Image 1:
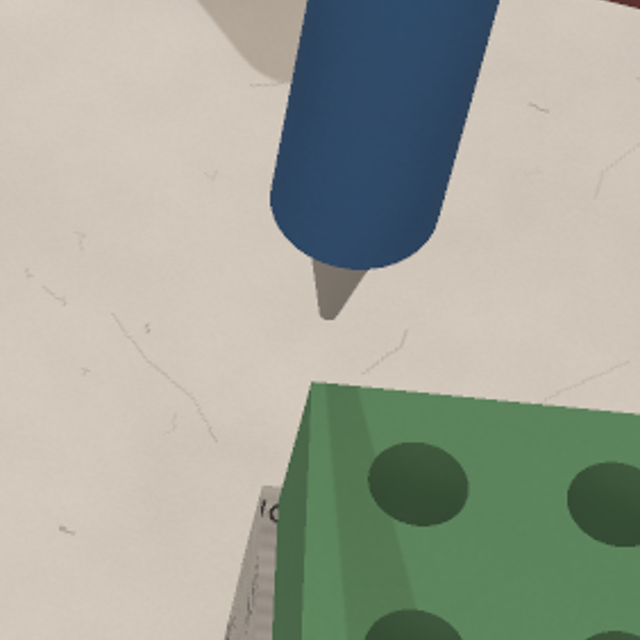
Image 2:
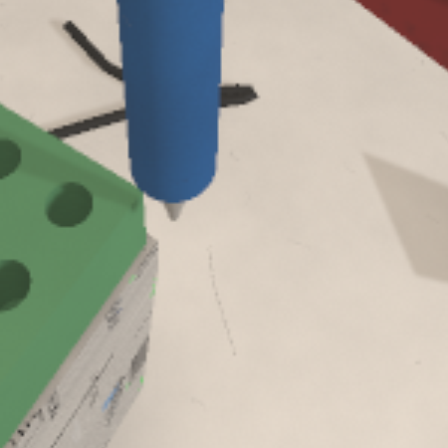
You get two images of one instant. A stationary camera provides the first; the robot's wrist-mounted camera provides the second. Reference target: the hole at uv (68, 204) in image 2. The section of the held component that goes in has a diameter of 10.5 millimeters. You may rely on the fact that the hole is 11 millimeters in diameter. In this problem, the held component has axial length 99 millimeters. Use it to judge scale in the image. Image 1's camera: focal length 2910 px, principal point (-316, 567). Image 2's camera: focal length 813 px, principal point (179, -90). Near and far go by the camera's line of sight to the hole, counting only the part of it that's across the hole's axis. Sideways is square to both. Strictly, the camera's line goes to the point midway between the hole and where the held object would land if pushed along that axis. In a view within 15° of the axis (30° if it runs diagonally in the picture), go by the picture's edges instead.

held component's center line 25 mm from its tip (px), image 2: (173, 152)
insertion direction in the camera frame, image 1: [0.03, 0.51, 0.86]
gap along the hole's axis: 0.2 mm
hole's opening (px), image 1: (418, 483)
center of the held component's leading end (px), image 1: (328, 312)
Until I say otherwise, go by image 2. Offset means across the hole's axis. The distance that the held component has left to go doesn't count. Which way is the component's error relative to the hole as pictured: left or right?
Right
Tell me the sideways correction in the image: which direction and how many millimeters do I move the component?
Left, 23.3 mm
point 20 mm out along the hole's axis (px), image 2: (59, 156)
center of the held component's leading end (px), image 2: (174, 216)
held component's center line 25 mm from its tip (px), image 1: (359, 179)
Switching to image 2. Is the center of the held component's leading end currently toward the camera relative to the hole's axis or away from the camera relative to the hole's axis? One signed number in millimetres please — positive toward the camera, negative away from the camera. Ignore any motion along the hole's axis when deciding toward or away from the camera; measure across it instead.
6.6
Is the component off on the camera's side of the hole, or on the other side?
the camera's side
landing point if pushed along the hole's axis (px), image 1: (328, 313)
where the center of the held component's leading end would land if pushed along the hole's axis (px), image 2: (174, 217)
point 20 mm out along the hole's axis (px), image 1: (454, 382)
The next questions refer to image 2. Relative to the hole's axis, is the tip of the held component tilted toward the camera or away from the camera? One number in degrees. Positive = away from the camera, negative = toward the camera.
-2
